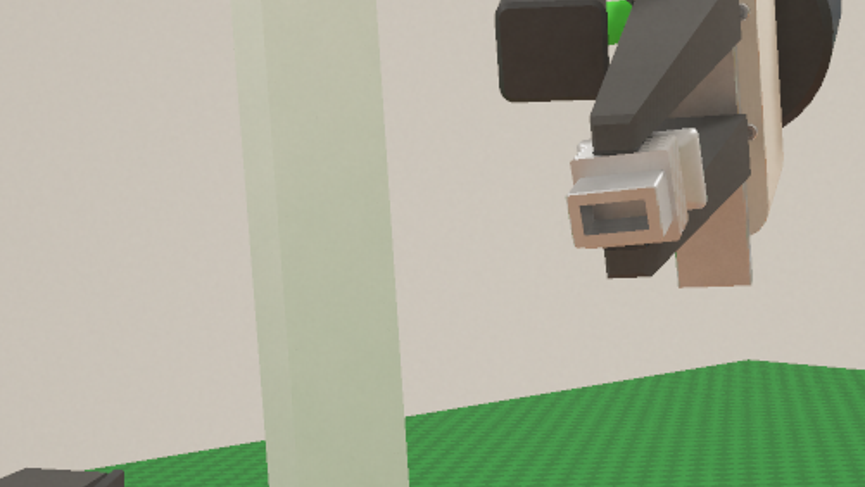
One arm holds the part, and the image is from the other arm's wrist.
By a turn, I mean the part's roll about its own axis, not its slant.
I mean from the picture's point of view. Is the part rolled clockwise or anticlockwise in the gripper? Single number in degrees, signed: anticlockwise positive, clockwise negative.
+3
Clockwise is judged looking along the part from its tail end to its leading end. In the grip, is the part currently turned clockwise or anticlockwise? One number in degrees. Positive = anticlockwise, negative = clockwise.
-3
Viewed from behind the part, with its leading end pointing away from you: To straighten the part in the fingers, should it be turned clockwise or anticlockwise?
Anticlockwise
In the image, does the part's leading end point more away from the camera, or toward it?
Toward
